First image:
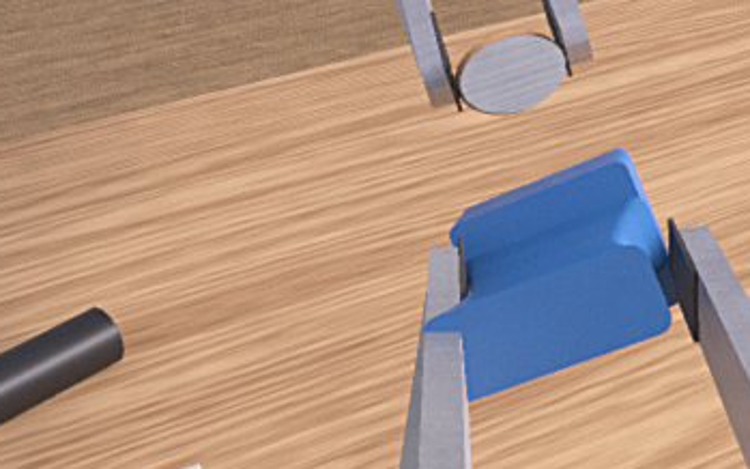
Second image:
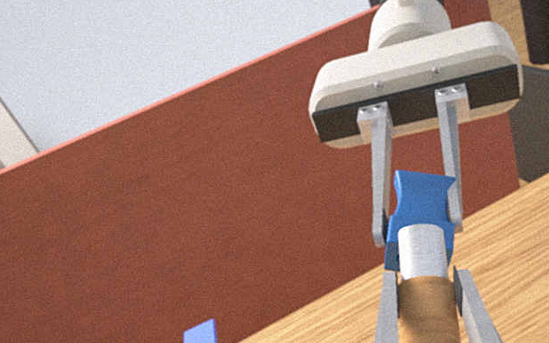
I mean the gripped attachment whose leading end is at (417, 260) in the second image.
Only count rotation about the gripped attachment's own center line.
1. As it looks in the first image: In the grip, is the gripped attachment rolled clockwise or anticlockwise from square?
Anticlockwise
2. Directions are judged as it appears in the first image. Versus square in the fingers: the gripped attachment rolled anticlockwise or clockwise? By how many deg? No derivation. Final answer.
18° anticlockwise
